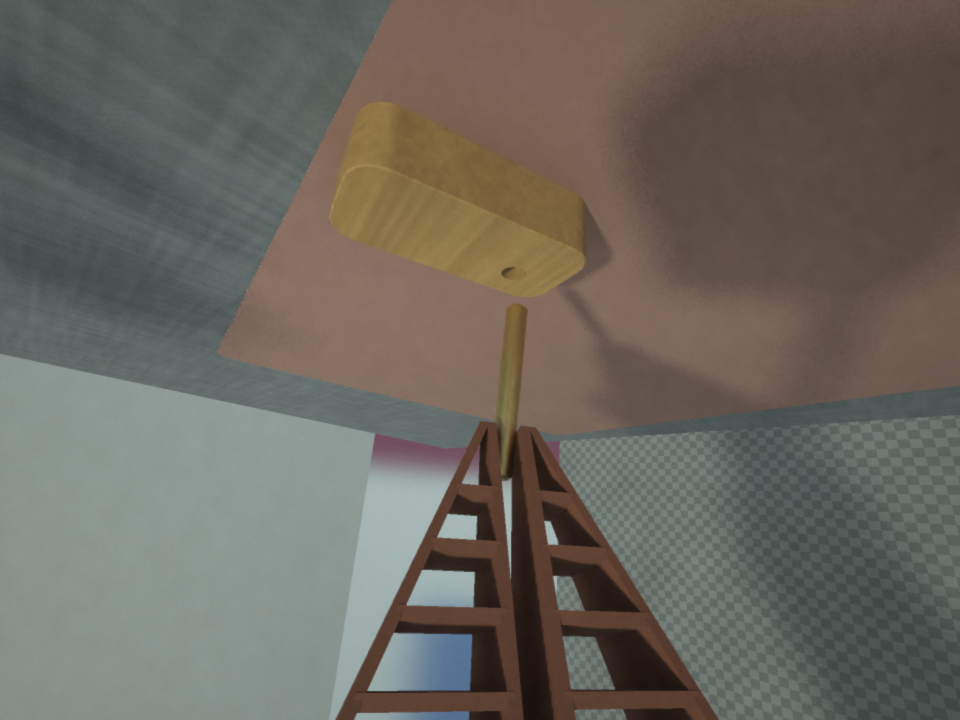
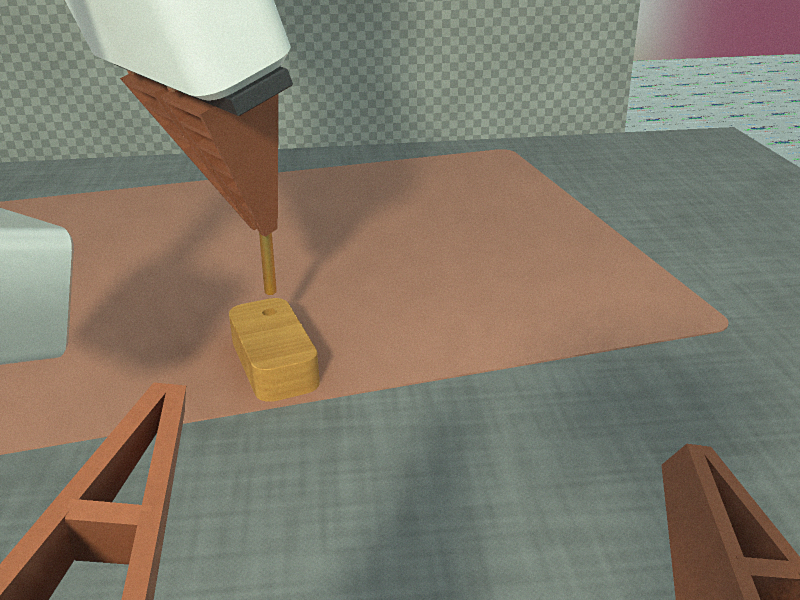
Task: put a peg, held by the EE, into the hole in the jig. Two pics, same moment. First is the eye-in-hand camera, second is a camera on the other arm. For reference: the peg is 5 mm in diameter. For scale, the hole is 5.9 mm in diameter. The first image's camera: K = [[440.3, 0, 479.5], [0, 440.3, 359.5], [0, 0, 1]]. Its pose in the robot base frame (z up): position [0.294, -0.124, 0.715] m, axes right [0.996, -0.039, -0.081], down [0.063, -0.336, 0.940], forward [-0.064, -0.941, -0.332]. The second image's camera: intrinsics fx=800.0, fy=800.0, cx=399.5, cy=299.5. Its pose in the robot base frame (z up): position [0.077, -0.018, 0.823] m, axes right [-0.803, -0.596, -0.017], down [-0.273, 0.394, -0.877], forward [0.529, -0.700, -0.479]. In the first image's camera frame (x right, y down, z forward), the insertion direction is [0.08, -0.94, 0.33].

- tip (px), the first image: (517, 307)
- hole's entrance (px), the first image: (513, 273)
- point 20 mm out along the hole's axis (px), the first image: (508, 352)
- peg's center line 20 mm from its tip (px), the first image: (509, 387)
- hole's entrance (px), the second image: (269, 312)
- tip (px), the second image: (270, 293)
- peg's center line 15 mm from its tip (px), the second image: (267, 261)
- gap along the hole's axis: 7.1 mm
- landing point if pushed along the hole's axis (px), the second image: (272, 308)
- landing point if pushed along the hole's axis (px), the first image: (519, 280)
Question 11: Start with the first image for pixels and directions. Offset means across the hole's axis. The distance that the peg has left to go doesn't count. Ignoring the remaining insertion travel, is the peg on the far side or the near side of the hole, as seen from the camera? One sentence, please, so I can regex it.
It is on the far side.
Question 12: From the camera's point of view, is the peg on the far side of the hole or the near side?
The far side
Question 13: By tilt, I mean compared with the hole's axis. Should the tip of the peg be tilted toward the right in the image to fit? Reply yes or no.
no
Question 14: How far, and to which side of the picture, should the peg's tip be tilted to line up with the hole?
2° to the left
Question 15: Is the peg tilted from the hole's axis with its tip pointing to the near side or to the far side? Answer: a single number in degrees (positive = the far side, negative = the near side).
1
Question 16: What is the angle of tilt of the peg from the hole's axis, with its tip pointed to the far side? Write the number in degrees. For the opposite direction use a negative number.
1
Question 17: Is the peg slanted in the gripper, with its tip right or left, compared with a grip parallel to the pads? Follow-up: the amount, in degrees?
3 deg right
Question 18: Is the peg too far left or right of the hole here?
right
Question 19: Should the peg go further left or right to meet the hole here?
left
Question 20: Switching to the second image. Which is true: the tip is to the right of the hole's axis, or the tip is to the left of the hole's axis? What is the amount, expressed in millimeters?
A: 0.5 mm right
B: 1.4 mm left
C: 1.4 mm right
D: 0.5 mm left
C
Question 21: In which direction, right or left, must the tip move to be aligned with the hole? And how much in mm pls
1.4 mm left
